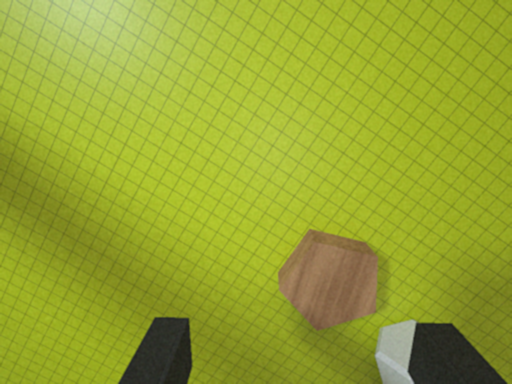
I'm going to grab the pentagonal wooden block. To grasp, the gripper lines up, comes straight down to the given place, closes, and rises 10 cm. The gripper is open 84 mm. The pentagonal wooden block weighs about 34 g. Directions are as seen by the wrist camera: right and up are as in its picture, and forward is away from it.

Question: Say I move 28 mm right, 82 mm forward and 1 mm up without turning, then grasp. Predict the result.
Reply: It's held firmly, and lifts cleanly.

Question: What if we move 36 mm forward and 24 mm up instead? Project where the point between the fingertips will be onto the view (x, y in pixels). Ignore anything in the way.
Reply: (288, 259)
